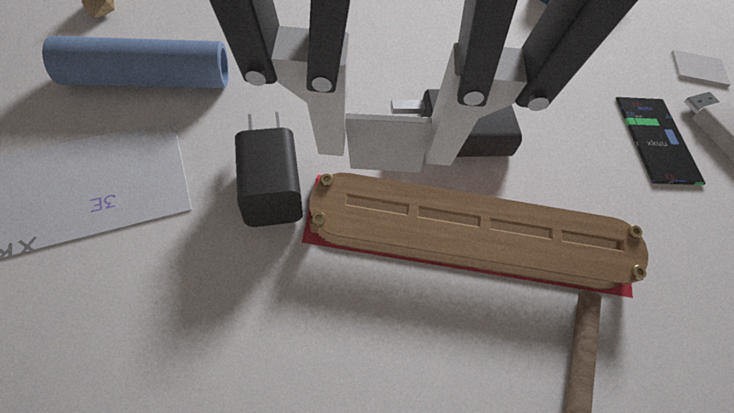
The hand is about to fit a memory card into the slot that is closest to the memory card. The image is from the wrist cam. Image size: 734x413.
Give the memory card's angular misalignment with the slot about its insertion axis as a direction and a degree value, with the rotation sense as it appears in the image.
anticlockwise 5 deg

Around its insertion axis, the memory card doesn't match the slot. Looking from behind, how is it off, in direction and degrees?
Counter-clockwise by 5°

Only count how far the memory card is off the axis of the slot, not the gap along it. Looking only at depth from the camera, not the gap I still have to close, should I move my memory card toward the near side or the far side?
Toward the far side.

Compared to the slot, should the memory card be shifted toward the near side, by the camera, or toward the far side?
Toward the far side, 1 mm.

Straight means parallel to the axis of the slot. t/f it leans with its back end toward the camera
true

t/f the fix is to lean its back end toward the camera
false

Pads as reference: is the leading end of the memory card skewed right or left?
Right

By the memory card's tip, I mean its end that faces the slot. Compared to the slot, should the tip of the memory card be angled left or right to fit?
Left.

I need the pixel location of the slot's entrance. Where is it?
(377, 204)

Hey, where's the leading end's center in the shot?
(385, 168)

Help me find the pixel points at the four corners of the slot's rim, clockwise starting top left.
(347, 195), (407, 205), (406, 213), (346, 203)

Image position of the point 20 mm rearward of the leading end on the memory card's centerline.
(387, 139)

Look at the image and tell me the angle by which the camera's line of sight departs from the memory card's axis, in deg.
25

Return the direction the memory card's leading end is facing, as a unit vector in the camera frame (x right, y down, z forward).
[0.01, 0.35, 0.94]

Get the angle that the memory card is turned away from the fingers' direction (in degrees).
8

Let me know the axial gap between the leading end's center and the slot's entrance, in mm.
36

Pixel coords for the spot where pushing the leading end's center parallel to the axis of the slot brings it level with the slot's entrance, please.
(376, 206)

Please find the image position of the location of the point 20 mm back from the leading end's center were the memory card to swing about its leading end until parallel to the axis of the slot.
(392, 138)

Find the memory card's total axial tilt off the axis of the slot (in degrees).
5
